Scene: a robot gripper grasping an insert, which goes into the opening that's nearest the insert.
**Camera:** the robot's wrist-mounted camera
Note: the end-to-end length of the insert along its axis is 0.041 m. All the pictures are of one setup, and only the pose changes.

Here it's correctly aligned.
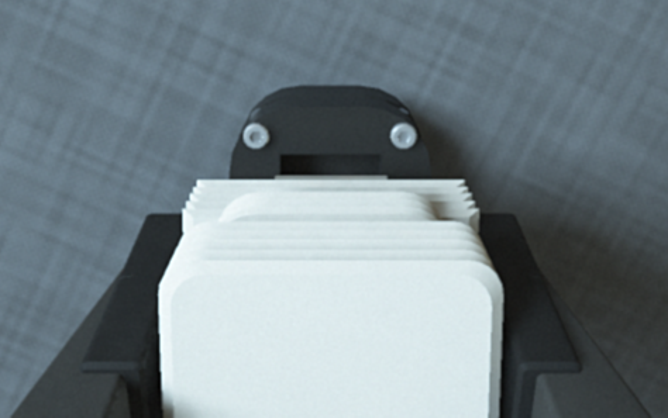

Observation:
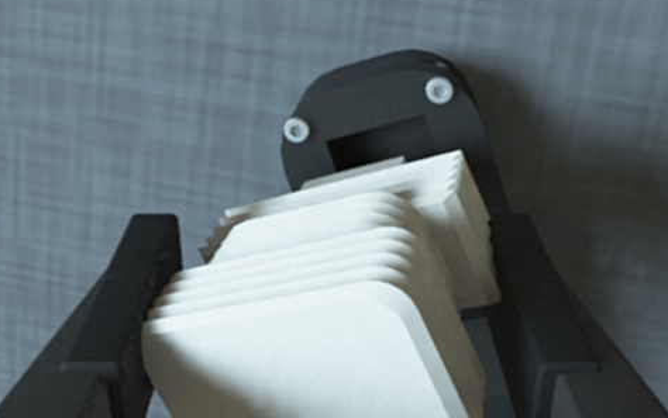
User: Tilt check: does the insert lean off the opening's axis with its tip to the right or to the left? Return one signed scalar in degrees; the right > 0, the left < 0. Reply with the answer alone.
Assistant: 8

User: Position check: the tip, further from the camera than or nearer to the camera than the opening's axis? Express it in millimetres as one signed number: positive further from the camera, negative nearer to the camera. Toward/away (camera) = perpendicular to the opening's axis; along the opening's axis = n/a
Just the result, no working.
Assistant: 3.7

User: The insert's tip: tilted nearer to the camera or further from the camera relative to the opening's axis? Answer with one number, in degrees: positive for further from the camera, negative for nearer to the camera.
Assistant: -8

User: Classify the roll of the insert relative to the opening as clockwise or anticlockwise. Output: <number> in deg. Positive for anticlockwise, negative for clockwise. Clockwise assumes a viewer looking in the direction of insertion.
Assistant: 5

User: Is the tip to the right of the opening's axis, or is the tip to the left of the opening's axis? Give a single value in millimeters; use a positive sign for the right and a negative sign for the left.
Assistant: -2.1

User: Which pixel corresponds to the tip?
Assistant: (368, 198)

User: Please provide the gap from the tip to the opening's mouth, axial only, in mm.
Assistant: 9.1 mm

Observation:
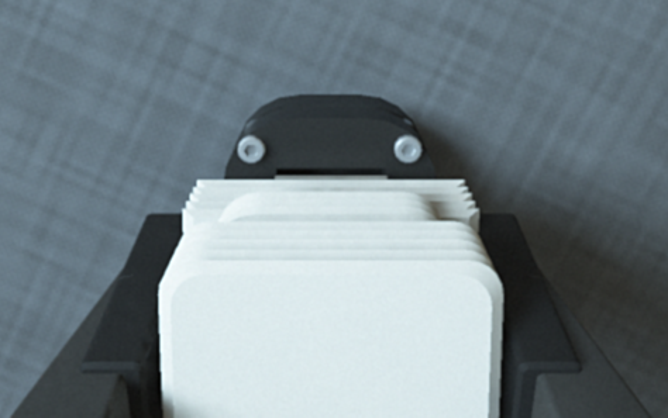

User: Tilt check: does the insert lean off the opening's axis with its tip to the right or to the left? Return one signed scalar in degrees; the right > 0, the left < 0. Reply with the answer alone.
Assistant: 0

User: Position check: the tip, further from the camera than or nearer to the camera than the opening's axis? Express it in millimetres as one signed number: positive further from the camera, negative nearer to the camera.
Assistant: 0.0

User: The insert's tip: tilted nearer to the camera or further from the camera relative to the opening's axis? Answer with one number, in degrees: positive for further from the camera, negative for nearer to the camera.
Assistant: 0

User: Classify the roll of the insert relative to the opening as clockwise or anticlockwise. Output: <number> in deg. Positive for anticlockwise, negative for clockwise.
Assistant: 0

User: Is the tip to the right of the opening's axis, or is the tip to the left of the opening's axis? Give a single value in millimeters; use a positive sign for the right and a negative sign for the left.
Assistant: 0.0

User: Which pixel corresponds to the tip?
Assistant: (330, 207)

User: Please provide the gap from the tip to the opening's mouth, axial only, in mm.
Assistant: 2.3 mm

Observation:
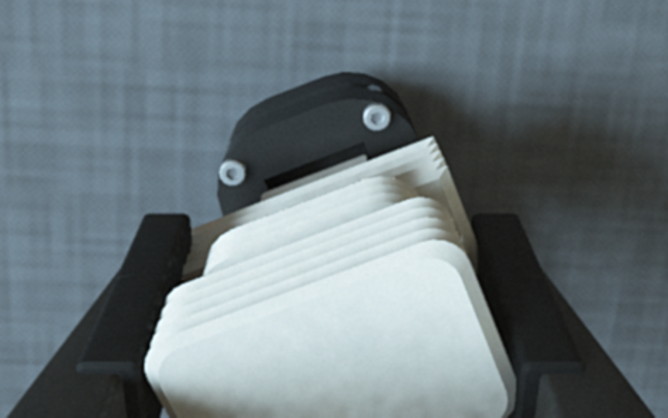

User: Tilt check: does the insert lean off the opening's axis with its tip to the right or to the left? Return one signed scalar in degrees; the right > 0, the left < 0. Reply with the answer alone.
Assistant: 0

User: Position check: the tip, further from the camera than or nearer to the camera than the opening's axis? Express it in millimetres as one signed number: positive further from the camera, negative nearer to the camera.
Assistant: 0.0

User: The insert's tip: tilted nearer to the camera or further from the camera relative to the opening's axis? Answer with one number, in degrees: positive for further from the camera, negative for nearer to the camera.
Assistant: 0

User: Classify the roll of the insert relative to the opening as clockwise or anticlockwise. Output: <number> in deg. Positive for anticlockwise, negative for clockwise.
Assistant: 0

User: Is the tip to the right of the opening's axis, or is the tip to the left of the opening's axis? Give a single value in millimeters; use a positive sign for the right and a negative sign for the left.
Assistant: 0.0

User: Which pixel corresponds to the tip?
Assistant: (326, 202)

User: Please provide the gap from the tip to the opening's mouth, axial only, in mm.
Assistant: 4.2 mm

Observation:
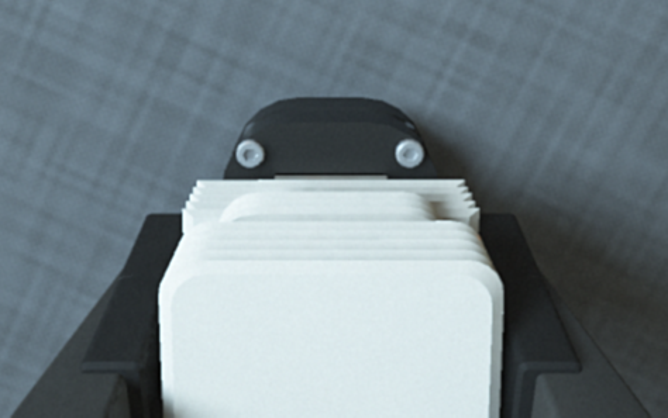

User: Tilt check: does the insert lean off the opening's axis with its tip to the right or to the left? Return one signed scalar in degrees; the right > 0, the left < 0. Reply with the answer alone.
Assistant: 0

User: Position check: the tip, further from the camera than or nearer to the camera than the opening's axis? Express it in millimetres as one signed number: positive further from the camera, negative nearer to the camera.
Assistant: 0.0

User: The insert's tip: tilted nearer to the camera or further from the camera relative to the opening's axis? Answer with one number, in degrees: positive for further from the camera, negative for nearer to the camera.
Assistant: 0

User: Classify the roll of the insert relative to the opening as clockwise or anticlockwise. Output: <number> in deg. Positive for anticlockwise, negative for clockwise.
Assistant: 0

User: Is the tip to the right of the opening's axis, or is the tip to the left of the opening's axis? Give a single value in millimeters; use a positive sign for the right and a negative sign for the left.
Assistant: -0.1

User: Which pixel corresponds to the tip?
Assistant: (330, 207)

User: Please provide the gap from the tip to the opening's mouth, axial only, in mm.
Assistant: 0.3 mm

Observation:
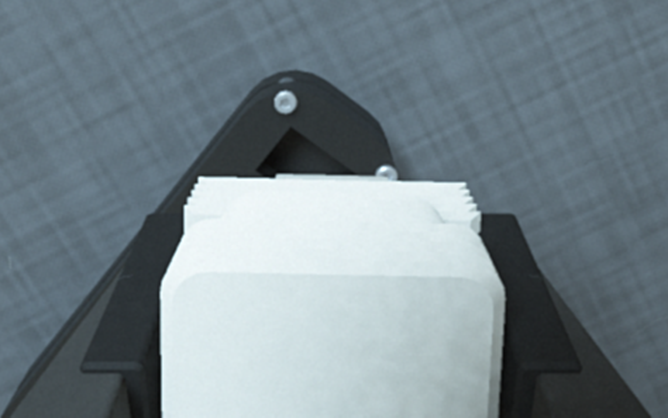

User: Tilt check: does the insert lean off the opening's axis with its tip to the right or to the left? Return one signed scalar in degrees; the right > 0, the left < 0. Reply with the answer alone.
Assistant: 2

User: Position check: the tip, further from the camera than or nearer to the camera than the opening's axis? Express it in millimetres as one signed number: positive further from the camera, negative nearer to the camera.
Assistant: -5.8

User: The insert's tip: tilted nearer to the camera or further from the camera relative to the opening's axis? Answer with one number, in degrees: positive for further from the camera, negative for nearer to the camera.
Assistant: 3

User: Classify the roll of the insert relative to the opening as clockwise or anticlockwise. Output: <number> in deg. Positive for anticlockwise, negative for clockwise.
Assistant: 37

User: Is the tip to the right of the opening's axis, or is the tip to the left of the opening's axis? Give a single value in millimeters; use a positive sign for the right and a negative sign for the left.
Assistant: 4.4

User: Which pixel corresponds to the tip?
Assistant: (331, 207)

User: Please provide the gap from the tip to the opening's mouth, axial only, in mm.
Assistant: 25.6 mm

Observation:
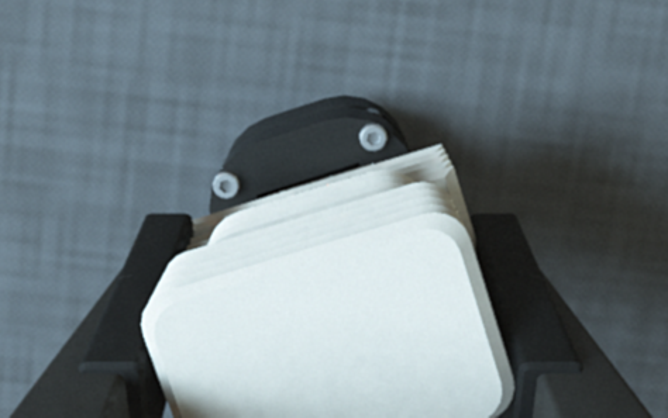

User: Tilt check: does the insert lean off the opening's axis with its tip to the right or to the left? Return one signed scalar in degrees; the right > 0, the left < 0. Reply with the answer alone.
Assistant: 0

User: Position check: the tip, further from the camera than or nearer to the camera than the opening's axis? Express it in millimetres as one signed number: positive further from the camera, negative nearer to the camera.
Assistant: -1.4

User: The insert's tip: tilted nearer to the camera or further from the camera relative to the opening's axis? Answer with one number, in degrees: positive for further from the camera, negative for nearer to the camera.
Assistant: 1

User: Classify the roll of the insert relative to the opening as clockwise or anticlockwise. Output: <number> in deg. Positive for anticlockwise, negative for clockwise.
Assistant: -1

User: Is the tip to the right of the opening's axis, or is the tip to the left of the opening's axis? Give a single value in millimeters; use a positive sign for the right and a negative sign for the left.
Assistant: 2.3

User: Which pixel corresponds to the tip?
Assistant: (331, 210)

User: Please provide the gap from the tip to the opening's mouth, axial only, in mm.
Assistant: 2.8 mm

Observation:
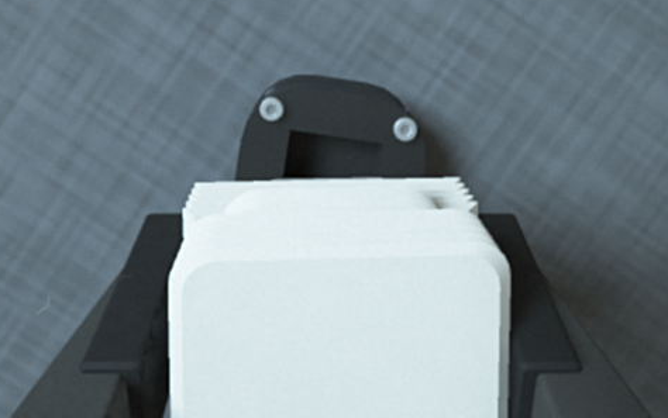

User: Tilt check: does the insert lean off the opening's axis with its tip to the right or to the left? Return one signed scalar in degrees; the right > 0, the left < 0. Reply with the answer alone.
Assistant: -2

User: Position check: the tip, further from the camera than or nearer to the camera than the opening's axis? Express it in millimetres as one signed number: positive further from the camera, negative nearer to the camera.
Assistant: 1.8

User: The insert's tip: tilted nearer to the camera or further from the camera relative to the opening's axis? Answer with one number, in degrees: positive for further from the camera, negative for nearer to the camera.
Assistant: -1

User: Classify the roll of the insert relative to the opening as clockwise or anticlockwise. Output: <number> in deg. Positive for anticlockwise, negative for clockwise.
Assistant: 9

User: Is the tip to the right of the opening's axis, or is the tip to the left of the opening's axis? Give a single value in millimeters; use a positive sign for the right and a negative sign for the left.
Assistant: -1.2

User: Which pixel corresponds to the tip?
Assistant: (326, 211)

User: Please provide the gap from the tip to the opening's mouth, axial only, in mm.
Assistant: 19.1 mm
